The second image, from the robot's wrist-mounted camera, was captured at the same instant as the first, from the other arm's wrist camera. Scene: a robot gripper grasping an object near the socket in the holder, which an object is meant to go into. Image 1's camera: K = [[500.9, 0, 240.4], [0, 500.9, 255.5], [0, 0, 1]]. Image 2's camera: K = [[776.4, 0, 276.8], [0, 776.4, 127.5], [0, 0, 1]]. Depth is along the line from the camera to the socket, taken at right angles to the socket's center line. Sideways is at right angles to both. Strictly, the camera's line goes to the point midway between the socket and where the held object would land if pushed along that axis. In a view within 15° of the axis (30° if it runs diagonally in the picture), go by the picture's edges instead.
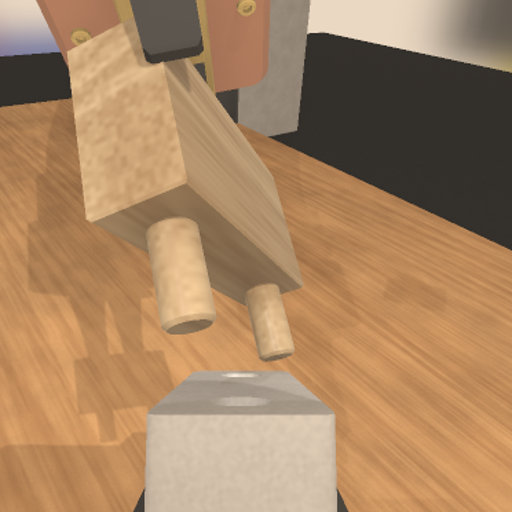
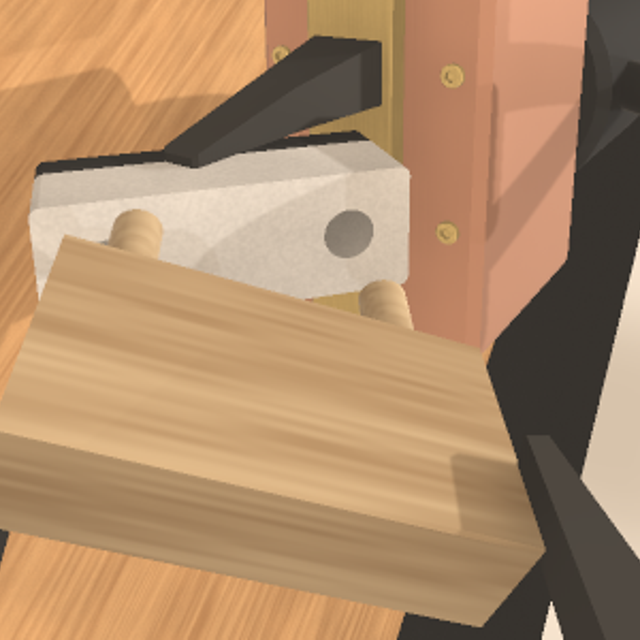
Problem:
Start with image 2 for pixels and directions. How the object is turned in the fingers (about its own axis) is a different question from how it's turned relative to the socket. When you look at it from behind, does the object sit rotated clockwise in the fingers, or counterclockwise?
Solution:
clockwise
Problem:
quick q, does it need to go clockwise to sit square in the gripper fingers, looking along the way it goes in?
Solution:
no
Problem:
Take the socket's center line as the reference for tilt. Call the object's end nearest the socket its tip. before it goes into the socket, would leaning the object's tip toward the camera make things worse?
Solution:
yes
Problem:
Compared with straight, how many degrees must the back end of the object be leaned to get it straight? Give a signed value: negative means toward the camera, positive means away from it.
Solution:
-7°
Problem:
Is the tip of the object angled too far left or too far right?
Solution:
Too far right
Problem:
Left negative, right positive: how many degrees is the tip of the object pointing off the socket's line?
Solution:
17°
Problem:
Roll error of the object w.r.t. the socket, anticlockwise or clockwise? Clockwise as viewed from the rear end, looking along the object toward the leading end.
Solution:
clockwise
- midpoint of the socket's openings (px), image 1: (240, 385)
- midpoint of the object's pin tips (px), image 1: (243, 345)
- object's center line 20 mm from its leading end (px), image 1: (218, 234)
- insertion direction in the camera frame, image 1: [0.00, 0.99, -0.15]
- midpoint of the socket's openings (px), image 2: (232, 249)
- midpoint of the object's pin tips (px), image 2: (263, 262)
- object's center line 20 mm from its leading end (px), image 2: (263, 363)
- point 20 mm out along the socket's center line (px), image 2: (262, 312)
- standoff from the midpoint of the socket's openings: 7 mm
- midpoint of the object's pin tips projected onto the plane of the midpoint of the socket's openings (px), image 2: (253, 244)
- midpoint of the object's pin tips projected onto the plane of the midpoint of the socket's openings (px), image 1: (243, 387)
